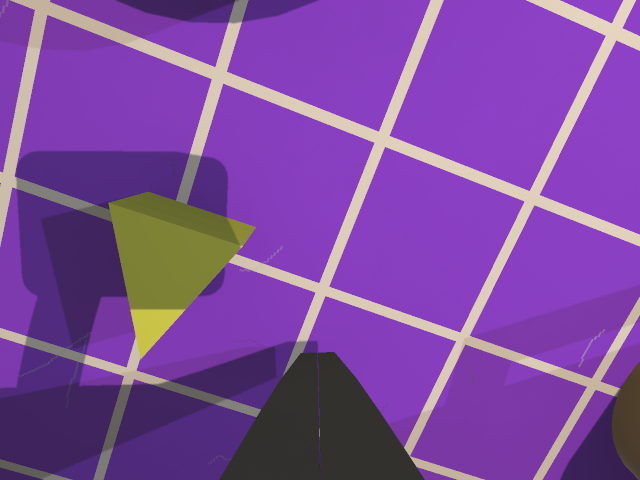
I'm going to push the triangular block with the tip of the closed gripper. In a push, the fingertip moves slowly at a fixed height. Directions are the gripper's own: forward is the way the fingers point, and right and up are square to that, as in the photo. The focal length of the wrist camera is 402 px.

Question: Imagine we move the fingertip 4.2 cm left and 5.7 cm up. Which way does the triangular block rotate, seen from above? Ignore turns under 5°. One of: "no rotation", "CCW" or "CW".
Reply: CCW

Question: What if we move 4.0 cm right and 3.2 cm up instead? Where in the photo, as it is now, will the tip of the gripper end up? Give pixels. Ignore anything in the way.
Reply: (443, 270)
